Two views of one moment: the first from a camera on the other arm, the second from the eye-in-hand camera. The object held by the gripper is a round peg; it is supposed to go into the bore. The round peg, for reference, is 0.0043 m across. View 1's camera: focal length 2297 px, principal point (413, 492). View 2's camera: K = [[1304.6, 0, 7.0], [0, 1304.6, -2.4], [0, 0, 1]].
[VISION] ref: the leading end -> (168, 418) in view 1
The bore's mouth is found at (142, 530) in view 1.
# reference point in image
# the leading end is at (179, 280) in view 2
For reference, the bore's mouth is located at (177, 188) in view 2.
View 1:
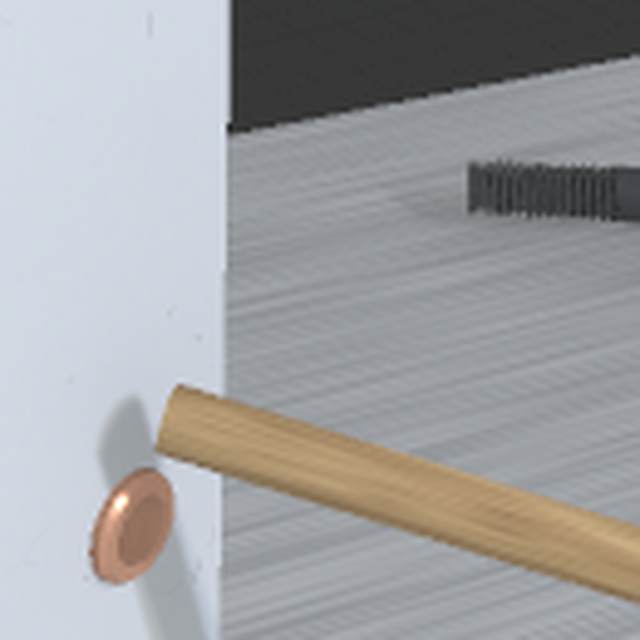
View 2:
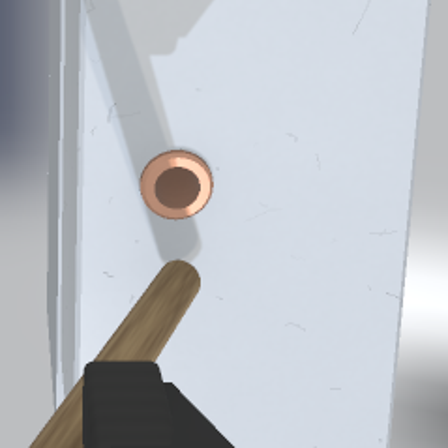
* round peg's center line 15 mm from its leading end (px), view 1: (414, 495)
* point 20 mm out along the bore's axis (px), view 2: (208, 284)
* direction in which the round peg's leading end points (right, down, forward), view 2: [0.34, -0.11, 0.94]
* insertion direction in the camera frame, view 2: [-0.01, -0.27, 0.96]
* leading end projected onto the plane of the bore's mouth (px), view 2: (176, 270)
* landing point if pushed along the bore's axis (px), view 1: (138, 405)
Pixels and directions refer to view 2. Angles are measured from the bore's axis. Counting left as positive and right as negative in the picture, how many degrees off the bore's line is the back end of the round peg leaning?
16°
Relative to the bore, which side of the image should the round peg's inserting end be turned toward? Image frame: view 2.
Left
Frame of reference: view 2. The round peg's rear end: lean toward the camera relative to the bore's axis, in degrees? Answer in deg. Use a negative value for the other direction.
15
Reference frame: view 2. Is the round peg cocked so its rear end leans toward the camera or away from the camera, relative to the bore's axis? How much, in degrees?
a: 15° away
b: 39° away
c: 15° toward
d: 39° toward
c
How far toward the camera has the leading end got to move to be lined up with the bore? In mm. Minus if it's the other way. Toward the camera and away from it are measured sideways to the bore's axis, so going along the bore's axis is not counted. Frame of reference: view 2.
8.8
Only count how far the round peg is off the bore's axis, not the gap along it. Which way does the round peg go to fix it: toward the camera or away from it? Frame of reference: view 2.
Toward the camera, 8.8 mm.
